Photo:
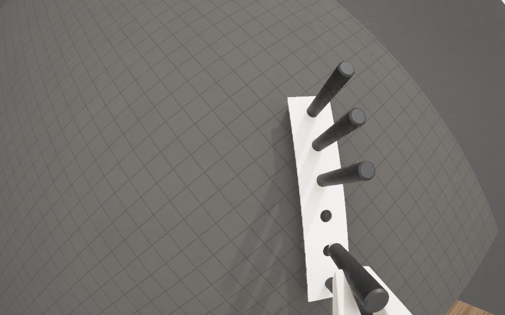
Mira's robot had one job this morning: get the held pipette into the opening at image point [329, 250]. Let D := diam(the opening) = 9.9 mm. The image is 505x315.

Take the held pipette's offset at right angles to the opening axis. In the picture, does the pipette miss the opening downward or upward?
It misses upward in the picture.
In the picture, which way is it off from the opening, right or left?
left
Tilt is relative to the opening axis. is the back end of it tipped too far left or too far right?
left
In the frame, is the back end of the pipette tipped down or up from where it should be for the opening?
down
